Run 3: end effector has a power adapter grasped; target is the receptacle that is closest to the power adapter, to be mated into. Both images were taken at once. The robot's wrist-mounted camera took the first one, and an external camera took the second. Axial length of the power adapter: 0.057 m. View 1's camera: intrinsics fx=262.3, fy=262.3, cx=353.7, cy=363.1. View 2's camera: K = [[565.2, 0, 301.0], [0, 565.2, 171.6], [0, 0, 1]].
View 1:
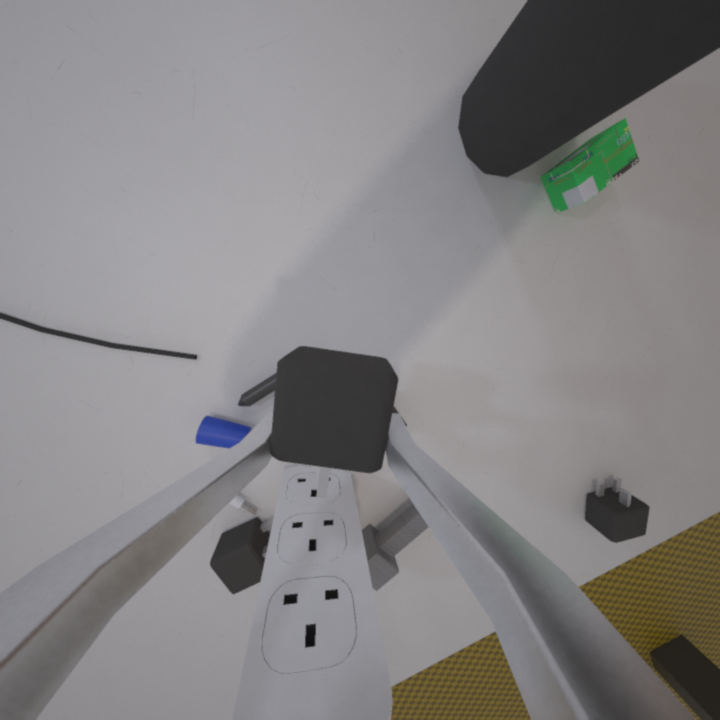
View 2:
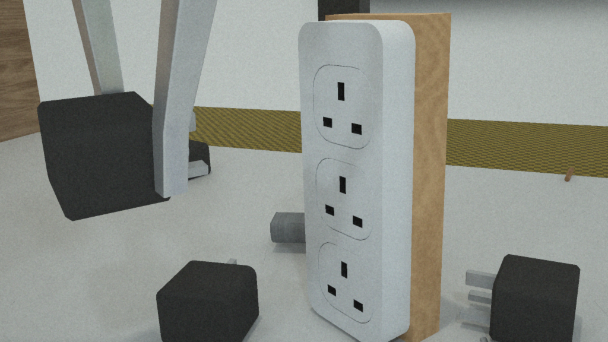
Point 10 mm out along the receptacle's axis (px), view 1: (311, 602)
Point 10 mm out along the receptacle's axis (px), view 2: (325, 109)
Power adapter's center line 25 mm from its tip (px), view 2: (136, 146)
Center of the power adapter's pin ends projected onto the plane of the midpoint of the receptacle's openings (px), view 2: (333, 110)
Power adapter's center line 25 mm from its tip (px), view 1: (331, 430)
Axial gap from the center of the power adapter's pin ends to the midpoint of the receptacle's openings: 77 mm
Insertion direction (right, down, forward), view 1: [-0.04, 0.97, 0.23]
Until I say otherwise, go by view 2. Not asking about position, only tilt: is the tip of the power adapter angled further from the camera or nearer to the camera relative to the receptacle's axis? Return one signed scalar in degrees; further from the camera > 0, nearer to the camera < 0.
-5.7
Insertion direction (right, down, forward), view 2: [0.80, -0.21, 0.57]
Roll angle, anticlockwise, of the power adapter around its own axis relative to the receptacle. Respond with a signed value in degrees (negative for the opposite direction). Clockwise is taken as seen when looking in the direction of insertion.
-8.4
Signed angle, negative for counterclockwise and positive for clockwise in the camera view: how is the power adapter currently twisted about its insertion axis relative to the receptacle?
8.4°
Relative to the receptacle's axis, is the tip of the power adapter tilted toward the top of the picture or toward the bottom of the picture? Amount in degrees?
1.4 degrees down
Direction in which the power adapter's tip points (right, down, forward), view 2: [0.86, -0.18, 0.48]
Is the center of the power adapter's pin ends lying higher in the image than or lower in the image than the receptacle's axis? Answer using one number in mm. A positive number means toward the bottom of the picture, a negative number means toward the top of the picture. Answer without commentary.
1
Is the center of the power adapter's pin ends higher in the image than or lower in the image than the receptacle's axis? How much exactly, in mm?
1 mm lower
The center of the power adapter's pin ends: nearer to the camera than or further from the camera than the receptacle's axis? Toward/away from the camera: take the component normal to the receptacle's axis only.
Further
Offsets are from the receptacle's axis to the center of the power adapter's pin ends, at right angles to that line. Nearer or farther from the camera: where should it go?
nearer
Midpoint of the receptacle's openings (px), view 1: (310, 617)
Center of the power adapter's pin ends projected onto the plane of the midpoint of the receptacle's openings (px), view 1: (322, 609)
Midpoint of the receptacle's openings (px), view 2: (341, 106)
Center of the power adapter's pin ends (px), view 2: (195, 137)
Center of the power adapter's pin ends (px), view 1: (324, 480)
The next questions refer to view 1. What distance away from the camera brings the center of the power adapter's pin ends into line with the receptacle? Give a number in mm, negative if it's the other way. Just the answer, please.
-3
